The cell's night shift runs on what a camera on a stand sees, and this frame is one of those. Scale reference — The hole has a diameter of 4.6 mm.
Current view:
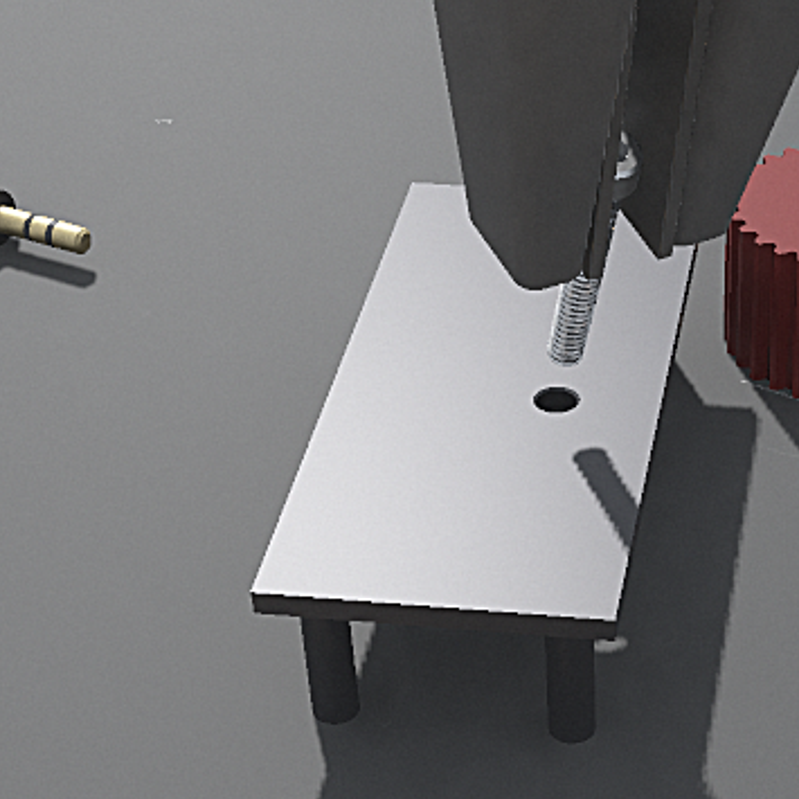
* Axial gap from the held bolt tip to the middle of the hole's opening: 7.4 mm
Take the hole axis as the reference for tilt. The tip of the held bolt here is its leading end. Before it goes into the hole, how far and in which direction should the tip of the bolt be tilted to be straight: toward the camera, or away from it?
20° toward the camera
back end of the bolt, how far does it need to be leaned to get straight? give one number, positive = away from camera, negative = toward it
+20°
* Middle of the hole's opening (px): [556, 399]
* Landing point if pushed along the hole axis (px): [566, 412]
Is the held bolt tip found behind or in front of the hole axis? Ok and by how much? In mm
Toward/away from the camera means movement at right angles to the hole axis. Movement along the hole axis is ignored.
In front, 2.4 mm
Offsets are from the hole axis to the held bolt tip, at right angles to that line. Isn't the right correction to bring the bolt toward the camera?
No
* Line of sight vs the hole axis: 57°
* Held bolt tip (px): [564, 352]
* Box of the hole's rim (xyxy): [535, 388, 577, 411]
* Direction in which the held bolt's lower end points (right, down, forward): [-0.19, 0.43, 0.88]
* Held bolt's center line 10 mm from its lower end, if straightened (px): [562, 269]
